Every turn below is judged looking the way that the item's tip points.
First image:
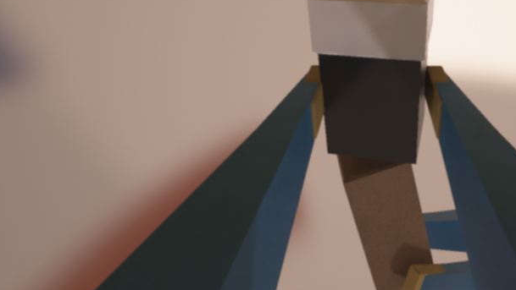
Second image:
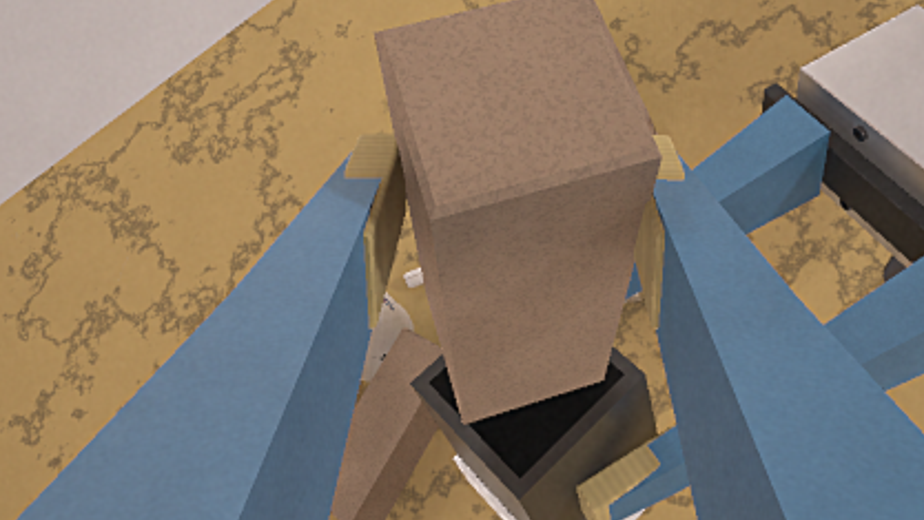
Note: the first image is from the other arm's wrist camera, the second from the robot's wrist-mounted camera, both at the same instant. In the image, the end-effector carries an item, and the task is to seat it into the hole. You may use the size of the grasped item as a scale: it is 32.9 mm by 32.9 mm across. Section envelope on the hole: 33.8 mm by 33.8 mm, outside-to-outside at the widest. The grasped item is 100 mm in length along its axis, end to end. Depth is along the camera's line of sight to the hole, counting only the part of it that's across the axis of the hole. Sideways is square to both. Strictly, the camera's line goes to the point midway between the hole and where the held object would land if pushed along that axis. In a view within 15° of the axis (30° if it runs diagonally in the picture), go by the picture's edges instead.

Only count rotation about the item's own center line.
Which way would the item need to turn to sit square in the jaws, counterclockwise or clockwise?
Clockwise
